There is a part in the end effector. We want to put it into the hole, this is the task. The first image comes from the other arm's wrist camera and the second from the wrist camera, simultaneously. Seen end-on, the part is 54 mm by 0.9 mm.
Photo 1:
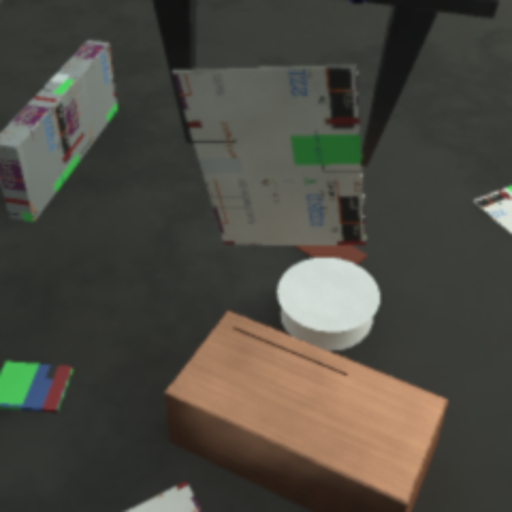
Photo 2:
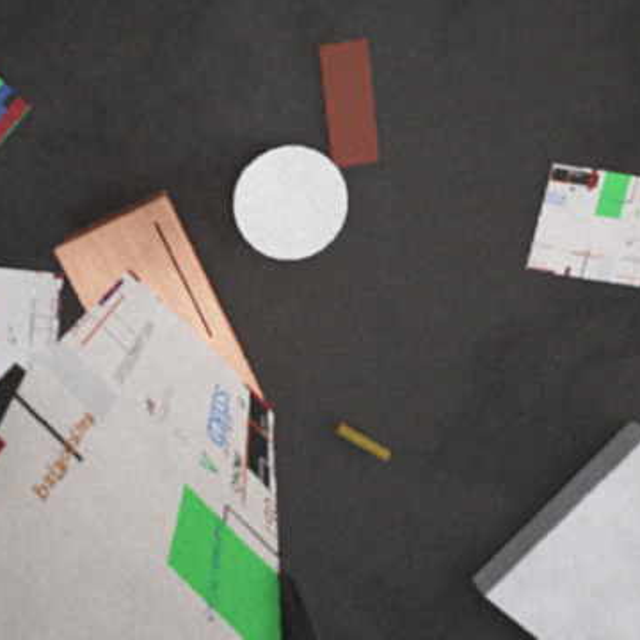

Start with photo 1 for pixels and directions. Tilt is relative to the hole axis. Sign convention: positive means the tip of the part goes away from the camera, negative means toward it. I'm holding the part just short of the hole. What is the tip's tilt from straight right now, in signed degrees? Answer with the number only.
12
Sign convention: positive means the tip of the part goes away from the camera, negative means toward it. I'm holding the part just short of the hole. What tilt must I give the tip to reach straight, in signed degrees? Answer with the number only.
-12
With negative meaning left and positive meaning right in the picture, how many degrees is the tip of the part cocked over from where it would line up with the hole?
8°
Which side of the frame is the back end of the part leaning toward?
Left
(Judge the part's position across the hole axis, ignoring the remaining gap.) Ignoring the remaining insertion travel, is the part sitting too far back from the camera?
Yes.
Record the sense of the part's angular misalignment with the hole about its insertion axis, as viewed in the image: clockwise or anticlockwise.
anticlockwise
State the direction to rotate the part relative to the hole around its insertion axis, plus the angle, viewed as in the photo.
clockwise, 21°
